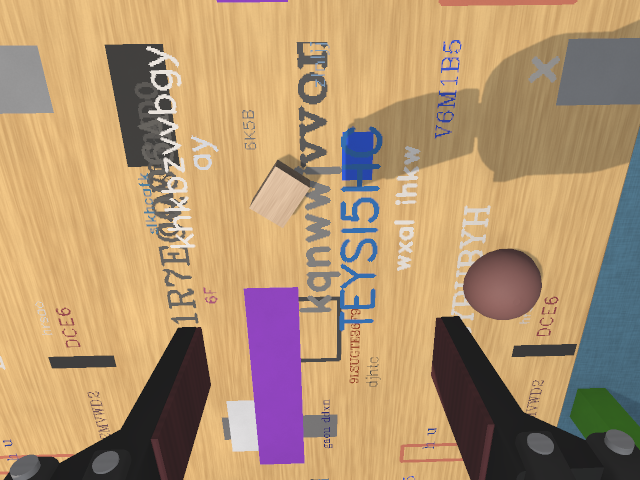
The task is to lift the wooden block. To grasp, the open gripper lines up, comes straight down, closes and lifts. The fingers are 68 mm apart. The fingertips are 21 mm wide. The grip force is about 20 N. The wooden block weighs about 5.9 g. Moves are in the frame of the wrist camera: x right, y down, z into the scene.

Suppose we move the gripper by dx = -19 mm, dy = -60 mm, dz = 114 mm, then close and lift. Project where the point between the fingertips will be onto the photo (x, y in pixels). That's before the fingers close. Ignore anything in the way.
(286, 192)

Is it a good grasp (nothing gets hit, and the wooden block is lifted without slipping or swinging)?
Yes
